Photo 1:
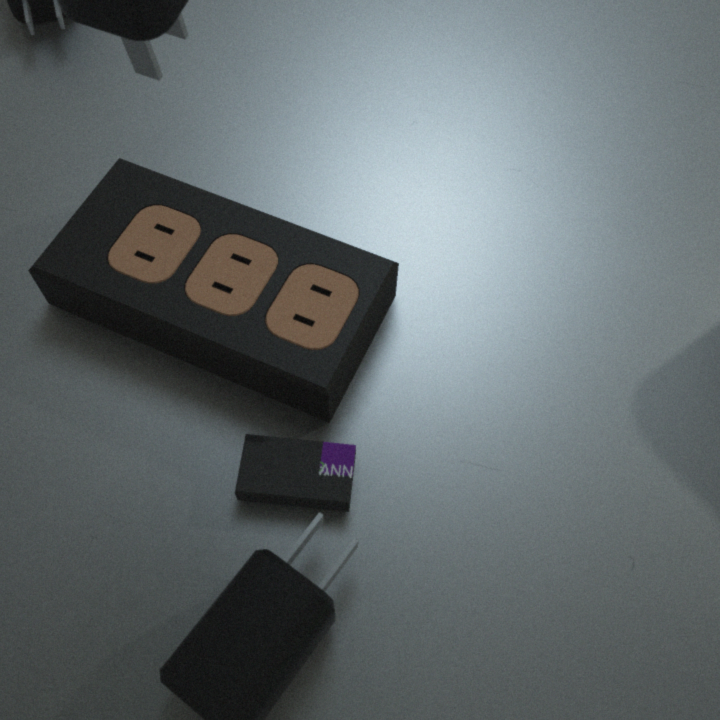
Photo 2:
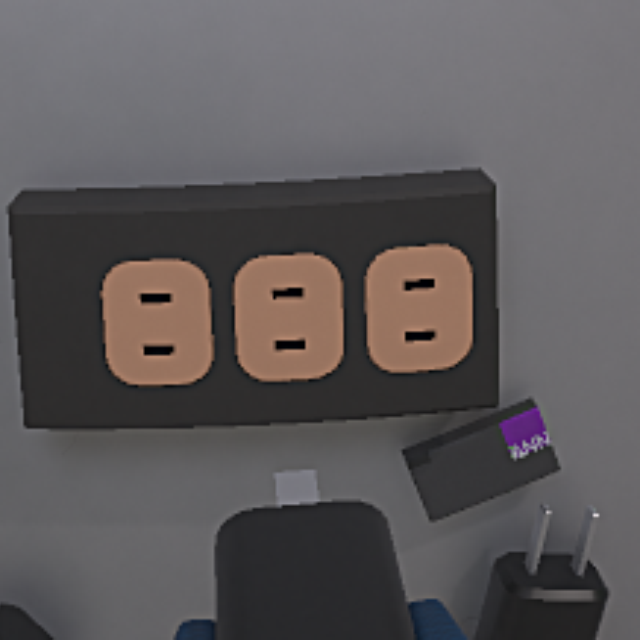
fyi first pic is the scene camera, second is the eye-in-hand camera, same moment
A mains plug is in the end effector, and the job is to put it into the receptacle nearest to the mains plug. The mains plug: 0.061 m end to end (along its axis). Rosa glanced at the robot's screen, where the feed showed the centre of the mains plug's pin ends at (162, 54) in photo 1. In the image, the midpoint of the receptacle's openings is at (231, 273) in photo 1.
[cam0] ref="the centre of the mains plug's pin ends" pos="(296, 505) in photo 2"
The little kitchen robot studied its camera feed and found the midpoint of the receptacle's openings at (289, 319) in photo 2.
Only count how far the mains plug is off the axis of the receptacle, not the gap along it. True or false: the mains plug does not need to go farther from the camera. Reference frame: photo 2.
True
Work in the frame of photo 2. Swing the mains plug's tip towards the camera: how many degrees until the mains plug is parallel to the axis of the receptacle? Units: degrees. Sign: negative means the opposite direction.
-7.7
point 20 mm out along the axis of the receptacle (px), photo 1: (223, 235)
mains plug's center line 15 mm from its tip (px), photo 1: (143, 3)
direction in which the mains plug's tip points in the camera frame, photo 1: [0.03, 0.36, 0.93]
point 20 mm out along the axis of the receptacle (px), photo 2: (292, 346)
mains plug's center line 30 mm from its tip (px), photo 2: (309, 617)
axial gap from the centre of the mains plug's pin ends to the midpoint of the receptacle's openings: 90.2 mm
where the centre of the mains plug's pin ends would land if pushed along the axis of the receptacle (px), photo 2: (279, 336)
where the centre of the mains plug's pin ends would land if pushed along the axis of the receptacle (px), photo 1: (219, 280)
